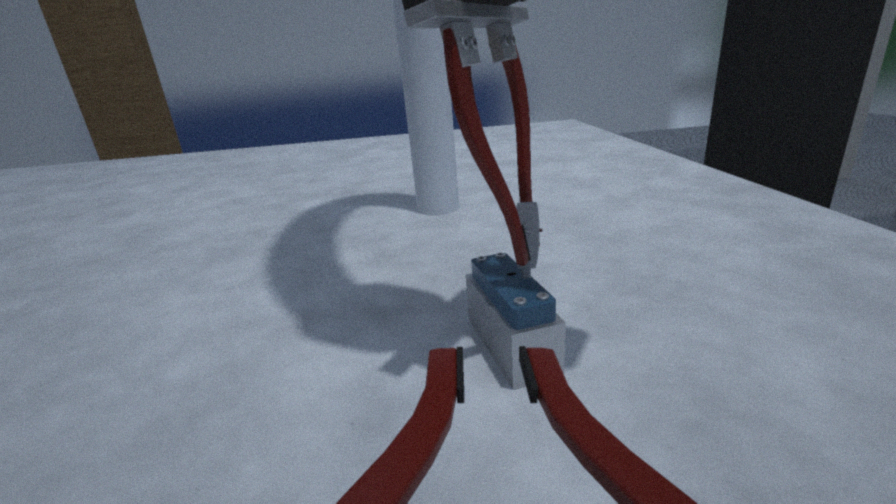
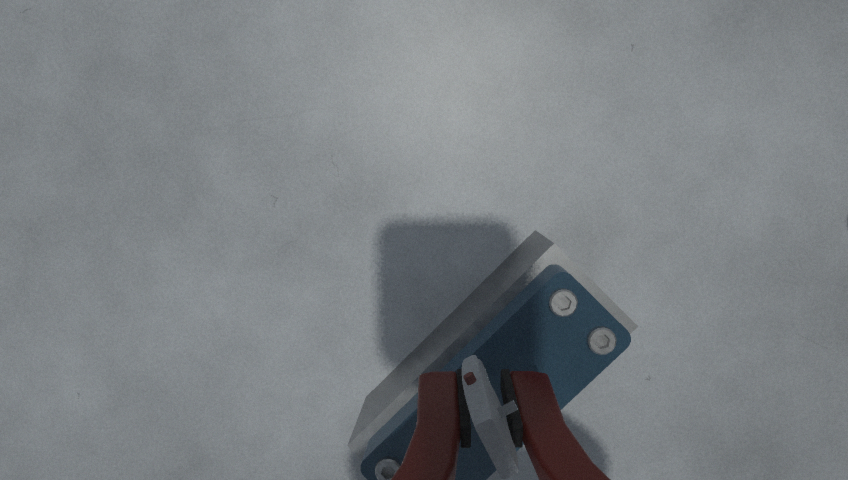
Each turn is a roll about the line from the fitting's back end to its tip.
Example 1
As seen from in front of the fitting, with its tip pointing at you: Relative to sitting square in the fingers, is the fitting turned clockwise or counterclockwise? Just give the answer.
Clockwise
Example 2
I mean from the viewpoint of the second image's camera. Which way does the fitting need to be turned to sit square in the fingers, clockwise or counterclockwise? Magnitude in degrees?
Clockwise, 27°
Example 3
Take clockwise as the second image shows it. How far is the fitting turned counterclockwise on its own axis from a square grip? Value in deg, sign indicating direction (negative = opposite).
+27
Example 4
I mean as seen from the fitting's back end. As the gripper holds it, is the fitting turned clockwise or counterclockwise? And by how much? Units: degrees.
Counterclockwise, 27°
